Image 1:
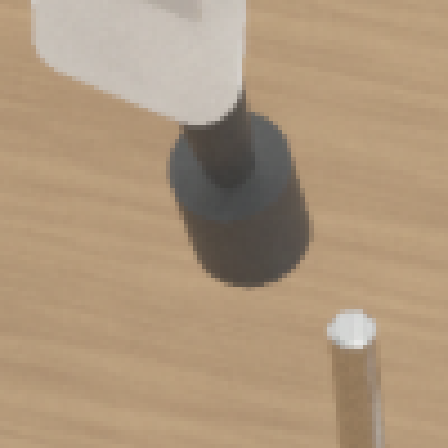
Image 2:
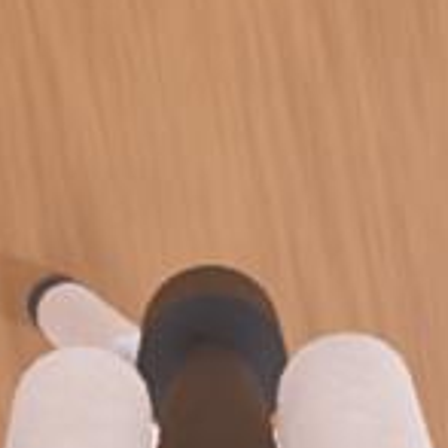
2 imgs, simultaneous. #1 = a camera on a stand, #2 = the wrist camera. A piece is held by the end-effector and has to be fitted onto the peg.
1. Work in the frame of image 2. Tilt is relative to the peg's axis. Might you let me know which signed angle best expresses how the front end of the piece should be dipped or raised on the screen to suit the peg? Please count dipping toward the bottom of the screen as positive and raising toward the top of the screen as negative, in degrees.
+2°

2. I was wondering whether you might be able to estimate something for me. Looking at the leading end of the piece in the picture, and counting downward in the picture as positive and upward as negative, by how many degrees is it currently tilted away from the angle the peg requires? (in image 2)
-2°

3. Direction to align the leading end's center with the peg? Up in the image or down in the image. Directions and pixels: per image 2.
Down

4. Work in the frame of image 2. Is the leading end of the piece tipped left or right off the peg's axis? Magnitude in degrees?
Right, 12 degrees

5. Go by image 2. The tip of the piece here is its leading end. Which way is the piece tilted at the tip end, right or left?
Right
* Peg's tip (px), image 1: (351, 325)
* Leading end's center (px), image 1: (252, 234)
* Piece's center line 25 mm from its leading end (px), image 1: (219, 133)
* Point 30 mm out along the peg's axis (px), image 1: (336, 161)
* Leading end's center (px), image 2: (210, 333)
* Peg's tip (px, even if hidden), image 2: (192, 426)
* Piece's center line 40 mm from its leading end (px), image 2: (215, 429)
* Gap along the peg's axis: 12 mm
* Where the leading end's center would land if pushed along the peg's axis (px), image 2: (186, 317)
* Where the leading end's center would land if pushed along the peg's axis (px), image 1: (259, 295)

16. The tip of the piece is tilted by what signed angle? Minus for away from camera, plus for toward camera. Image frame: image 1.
-12°

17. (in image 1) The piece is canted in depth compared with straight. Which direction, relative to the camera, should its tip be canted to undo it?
Toward the camera
